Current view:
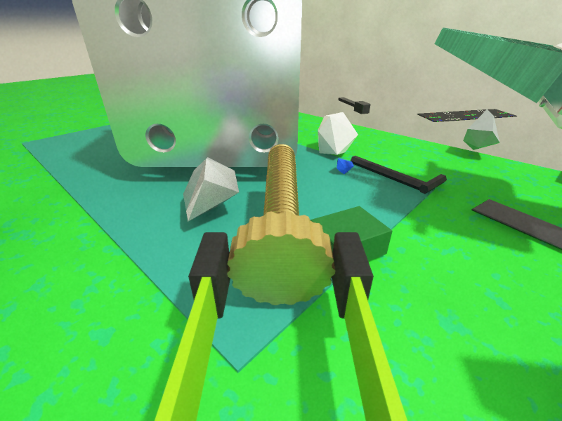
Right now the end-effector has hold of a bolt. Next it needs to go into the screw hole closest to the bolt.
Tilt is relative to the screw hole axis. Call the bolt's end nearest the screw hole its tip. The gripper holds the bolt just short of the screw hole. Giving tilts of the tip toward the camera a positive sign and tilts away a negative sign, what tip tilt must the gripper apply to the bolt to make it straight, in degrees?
-5.8°
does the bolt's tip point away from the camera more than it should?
no
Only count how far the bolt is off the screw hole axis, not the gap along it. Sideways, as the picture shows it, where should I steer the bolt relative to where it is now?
Further left
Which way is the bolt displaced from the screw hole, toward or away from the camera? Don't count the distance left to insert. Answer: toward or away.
away
